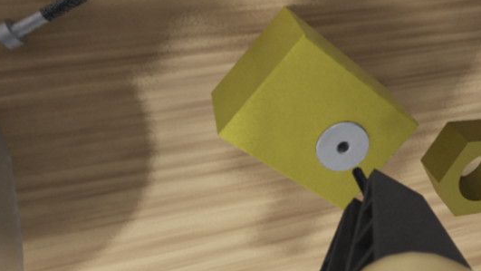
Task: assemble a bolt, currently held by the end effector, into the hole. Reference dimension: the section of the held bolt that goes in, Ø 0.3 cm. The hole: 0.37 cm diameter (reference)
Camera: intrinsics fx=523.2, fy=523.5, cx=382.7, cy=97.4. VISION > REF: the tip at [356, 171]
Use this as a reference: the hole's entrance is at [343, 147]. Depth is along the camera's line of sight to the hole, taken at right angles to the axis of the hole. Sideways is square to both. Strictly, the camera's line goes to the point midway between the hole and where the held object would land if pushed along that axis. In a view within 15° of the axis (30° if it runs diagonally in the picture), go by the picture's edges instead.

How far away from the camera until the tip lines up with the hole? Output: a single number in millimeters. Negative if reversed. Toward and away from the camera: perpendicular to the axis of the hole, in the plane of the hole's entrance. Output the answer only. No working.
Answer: 0.3
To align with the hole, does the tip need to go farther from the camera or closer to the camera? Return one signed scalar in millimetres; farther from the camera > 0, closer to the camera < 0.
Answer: 0.3
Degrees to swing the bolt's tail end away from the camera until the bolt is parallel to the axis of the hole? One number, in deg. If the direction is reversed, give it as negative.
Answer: 5
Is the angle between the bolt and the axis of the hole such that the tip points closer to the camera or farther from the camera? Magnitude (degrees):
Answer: 5 degrees farther
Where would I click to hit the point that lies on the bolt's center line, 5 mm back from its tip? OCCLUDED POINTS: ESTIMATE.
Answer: [361, 180]
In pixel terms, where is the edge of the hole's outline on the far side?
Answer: [346, 152]
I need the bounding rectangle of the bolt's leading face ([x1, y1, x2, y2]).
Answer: [351, 166, 362, 176]
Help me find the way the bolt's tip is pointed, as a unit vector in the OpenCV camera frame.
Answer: [-0.29, -0.33, 0.90]
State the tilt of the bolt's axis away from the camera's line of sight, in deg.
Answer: 31
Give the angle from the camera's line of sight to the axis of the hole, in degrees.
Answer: 34
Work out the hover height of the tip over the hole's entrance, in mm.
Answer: 13.6
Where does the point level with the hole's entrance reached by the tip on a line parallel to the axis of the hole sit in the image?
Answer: [342, 147]
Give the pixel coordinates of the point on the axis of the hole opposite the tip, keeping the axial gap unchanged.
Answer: [357, 172]
